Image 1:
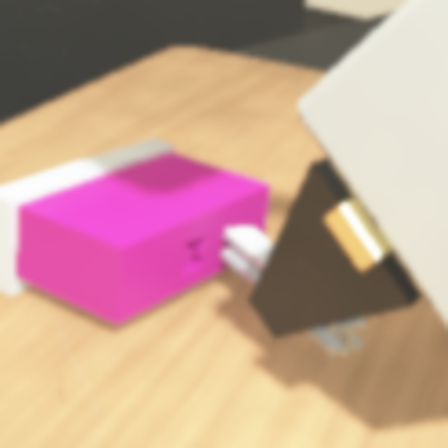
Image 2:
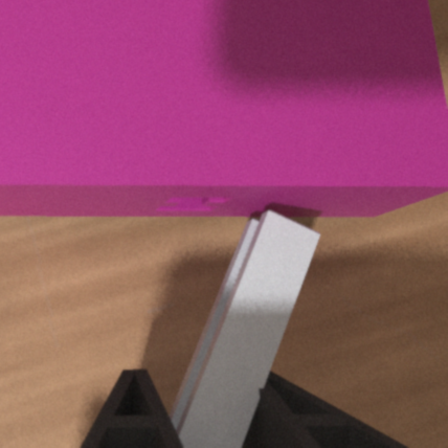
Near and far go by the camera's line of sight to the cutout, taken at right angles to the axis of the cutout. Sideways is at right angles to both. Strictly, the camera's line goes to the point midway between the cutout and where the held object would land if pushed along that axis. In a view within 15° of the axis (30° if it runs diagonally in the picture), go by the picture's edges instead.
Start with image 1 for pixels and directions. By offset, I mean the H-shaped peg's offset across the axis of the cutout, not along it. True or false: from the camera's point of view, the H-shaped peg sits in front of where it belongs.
False

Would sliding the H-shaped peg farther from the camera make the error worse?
Yes

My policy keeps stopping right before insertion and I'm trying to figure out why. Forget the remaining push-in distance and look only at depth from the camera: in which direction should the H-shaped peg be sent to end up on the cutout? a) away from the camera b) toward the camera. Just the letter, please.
b

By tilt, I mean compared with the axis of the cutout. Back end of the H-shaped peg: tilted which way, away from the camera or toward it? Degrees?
Toward the camera, 24°

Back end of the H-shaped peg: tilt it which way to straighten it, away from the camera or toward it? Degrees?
Away from the camera, 24°

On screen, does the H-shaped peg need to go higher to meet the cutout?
No

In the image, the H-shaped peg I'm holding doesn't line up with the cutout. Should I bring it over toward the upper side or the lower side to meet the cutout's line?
lower

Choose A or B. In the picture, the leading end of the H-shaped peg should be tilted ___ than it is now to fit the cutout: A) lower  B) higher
A

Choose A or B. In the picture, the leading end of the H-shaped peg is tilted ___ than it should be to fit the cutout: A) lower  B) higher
B

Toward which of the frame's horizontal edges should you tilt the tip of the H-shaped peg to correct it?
Toward the bottom edge
